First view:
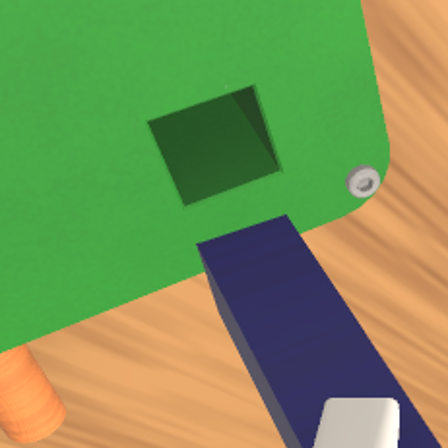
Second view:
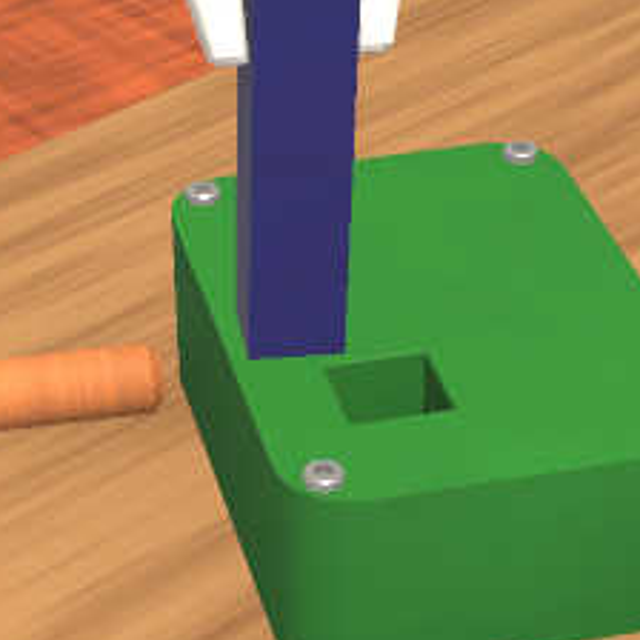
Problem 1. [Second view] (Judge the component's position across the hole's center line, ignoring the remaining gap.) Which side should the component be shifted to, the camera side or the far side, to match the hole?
The far side, 1.1 mm.
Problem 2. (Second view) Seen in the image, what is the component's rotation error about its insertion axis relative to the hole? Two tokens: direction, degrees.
clockwise 5
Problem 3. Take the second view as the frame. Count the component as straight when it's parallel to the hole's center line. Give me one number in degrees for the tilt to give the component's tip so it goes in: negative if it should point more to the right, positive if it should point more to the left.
-2°
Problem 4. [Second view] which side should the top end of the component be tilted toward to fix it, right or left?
left
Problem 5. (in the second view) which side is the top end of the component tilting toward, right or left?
right
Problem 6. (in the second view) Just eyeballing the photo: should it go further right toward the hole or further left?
It should go further right.
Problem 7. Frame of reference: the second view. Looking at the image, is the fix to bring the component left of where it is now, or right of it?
The fix is to bring it right.
